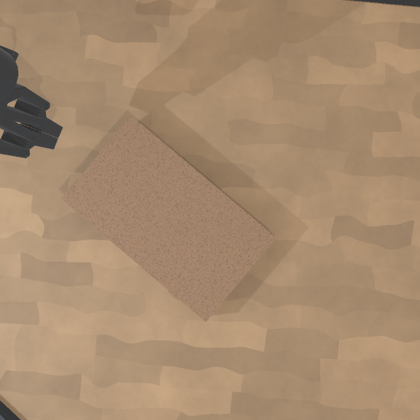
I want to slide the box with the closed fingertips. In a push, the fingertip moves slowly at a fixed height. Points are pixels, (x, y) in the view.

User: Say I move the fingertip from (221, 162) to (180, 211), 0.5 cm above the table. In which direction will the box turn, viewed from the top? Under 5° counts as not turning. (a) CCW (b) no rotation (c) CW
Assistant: b
